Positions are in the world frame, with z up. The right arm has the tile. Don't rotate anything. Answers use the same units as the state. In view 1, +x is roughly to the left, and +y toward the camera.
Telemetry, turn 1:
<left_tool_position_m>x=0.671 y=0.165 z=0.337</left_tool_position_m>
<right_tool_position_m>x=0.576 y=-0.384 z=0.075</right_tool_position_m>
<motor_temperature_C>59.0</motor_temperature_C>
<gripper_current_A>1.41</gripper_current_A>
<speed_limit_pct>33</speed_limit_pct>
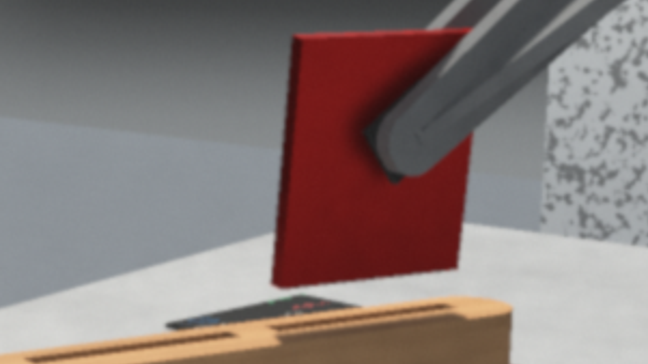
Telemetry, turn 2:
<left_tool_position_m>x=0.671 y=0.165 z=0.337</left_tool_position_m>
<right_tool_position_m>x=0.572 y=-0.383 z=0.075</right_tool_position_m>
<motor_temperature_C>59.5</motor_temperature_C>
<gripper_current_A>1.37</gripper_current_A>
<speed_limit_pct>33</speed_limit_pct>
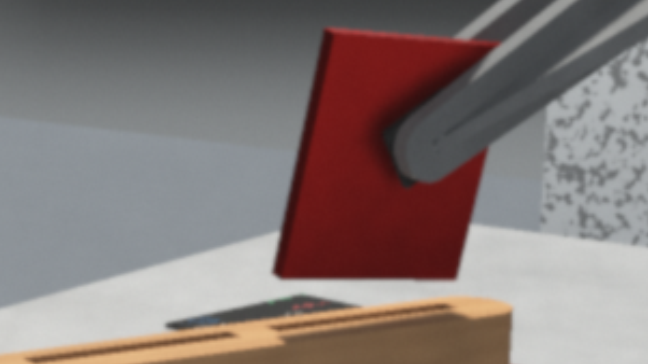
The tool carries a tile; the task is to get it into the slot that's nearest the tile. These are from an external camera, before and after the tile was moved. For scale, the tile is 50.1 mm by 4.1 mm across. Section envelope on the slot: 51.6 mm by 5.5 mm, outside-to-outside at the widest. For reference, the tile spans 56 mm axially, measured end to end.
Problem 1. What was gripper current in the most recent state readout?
1.37 A

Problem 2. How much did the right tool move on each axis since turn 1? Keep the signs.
x=-0.004 y=0.001 z=0.000

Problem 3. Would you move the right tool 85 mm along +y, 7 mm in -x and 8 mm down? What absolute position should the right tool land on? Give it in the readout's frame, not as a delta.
x=0.565 y=-0.298 z=0.067
